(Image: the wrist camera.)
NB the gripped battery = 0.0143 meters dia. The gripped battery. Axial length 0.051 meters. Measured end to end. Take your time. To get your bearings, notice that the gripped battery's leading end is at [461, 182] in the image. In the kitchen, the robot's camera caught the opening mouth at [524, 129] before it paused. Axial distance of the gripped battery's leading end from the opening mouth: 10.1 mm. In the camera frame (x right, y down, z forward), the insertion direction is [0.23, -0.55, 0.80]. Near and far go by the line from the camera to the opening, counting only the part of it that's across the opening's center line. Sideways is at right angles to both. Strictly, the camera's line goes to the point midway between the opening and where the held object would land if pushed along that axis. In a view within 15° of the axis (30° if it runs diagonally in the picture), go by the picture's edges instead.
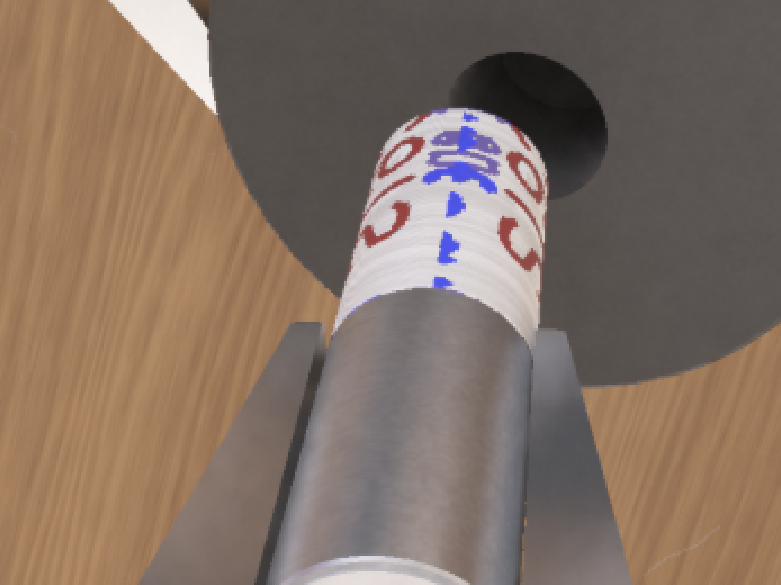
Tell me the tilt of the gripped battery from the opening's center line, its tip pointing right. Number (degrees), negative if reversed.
-10
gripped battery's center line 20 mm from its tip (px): [438, 326]
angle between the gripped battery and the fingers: 1°
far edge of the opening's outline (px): [492, 190]
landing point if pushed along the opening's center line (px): [492, 125]

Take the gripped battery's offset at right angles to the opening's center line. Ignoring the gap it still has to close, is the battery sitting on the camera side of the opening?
No

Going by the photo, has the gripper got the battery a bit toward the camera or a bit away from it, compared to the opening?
A bit away from the camera, 1.2 mm.
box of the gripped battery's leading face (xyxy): [376, 105, 547, 253]
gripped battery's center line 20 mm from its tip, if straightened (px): [387, 321]
